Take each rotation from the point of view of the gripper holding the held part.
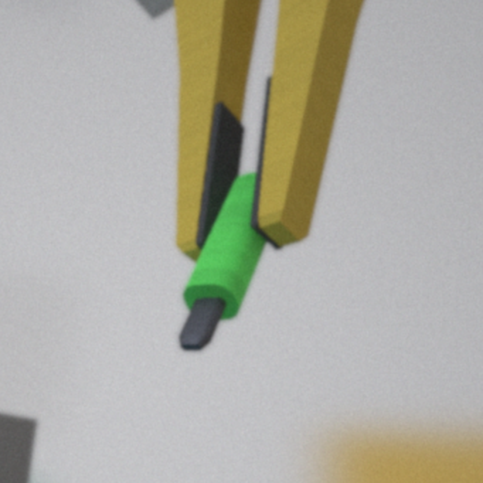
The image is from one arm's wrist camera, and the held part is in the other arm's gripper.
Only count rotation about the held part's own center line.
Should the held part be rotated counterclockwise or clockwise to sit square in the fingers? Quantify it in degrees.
Clockwise, 12 degrees
